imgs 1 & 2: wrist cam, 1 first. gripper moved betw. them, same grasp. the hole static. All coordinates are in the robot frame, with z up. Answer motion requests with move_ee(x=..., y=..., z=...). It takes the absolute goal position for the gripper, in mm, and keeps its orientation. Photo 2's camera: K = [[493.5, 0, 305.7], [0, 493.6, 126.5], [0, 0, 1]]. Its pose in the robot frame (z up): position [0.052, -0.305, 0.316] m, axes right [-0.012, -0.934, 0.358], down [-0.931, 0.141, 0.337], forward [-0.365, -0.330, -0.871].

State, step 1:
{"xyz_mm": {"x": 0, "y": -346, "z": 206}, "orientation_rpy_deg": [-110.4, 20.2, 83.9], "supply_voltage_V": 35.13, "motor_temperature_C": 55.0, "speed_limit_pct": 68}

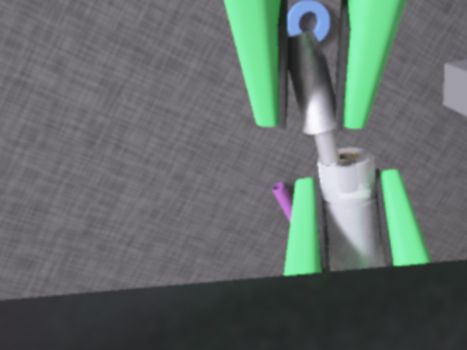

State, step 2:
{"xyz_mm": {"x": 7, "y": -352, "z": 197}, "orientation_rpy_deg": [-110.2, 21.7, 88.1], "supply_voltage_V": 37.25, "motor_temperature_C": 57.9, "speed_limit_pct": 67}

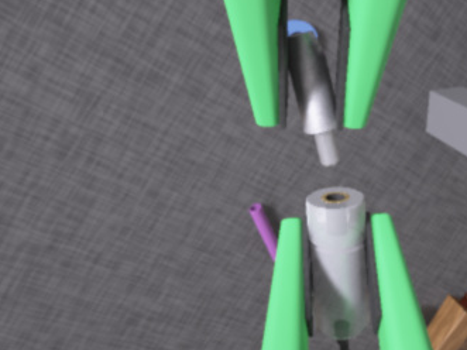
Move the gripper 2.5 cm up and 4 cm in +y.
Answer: move_ee(x=7, y=-312, z=222)
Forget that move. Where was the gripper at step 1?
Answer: {"x": 0, "y": -346, "z": 206}
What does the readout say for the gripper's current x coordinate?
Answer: 7
